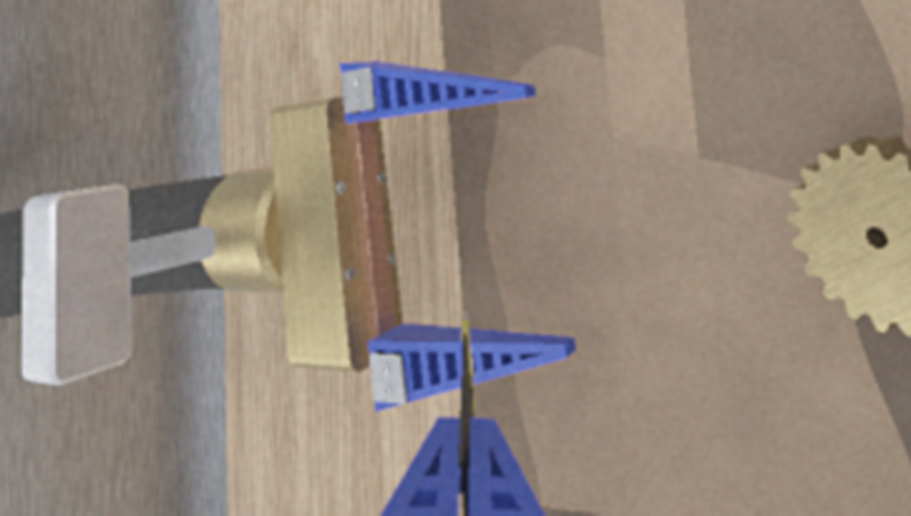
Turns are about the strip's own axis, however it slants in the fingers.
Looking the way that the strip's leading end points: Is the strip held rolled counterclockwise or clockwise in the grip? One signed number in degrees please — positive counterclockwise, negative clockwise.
7

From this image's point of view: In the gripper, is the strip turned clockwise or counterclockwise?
Counterclockwise
